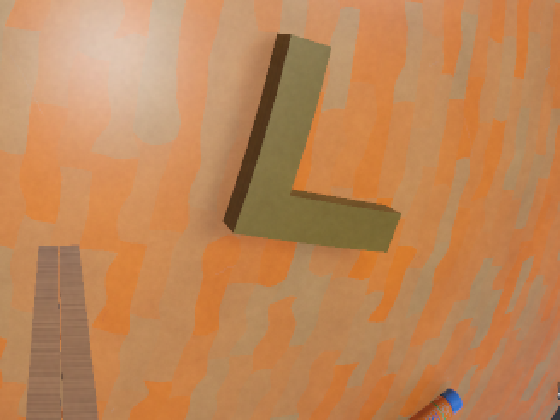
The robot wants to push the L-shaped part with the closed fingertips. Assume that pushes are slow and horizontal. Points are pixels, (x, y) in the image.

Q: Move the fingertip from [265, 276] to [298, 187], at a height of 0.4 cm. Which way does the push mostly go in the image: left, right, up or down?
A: up

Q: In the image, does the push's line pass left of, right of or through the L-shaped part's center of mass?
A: Through it

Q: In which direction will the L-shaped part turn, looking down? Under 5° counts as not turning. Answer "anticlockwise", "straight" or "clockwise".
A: straight
